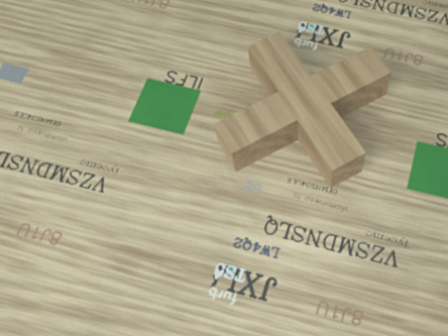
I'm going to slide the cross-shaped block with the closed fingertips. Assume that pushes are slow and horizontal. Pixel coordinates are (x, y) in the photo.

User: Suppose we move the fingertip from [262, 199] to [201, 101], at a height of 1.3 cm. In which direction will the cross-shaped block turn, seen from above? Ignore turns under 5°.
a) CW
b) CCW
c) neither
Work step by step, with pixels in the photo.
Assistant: In the photo, it goes mostly up.
The center of mass is at [304, 108].
The push's line passes left of the center of mass.
Pushing up, left of the center of mass, turns it clockwise.
Answer: a
